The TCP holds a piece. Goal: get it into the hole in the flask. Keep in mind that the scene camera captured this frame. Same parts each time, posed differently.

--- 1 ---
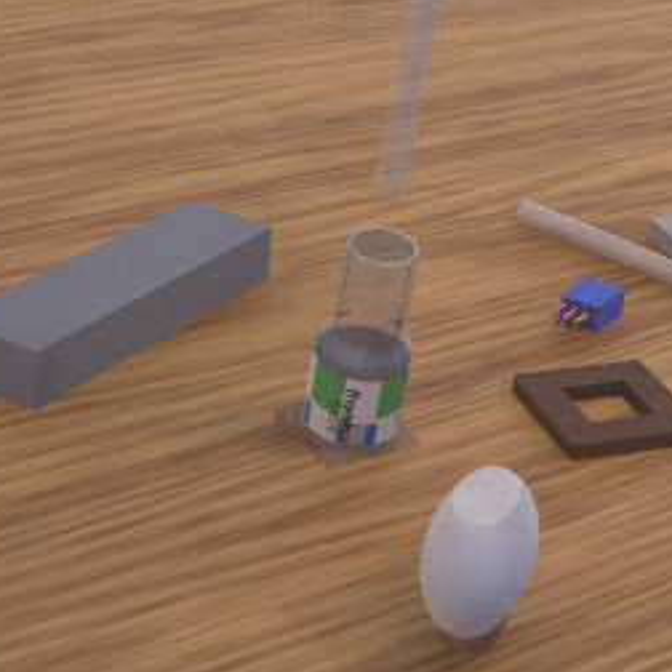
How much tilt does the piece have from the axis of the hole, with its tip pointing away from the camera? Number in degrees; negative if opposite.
0

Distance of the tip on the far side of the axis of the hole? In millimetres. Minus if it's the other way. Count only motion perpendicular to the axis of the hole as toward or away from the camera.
1.0

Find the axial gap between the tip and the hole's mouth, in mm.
20.1 mm

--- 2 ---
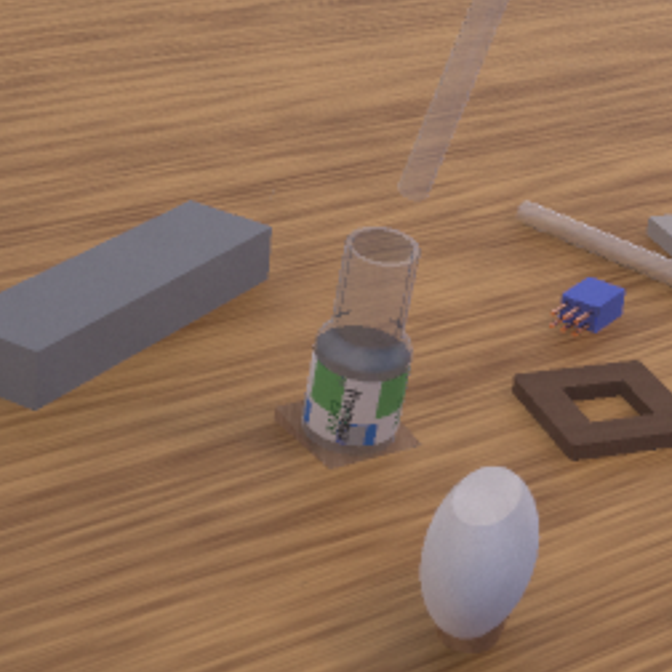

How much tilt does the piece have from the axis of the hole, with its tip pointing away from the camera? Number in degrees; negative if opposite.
13

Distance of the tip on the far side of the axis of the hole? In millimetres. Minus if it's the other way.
2.4

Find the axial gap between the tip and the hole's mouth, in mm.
20.9 mm
